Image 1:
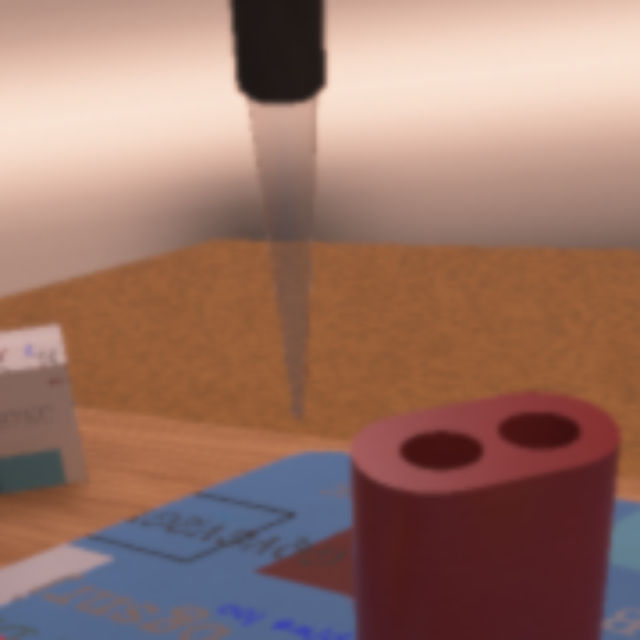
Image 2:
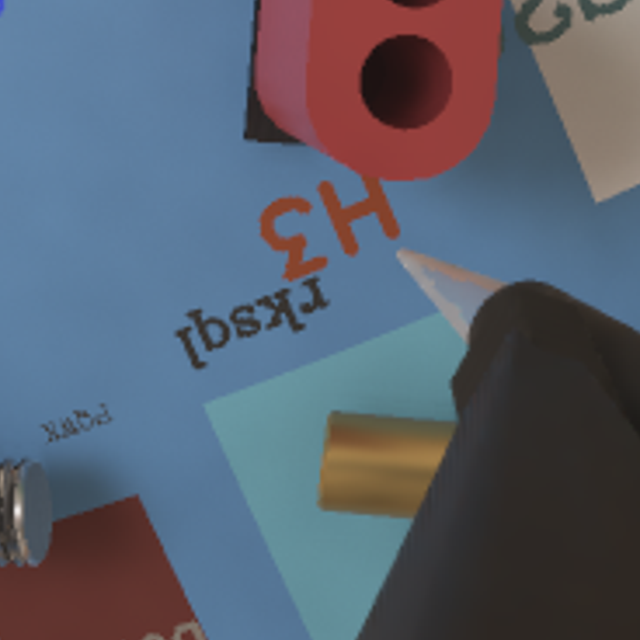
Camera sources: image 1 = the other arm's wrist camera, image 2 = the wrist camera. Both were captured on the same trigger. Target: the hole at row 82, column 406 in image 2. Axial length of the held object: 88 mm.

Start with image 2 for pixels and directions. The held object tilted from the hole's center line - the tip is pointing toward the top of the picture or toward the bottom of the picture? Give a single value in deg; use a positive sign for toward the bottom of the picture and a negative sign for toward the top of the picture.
-1
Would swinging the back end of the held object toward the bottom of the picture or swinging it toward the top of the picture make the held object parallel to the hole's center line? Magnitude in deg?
up, 1 deg
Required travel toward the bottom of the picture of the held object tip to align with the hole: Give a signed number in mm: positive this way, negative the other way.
-20.7
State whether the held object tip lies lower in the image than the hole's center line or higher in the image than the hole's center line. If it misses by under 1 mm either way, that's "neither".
lower
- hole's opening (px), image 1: (441, 450)
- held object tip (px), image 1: (299, 415)
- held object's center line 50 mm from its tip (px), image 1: (277, 16)
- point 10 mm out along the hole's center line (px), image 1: (442, 385)
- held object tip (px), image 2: (403, 254)
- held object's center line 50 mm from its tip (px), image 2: (554, 358)
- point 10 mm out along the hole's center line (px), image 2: (425, 84)
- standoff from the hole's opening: 9.1 mm
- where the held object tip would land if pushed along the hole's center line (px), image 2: (387, 243)
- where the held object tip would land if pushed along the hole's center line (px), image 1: (302, 475)
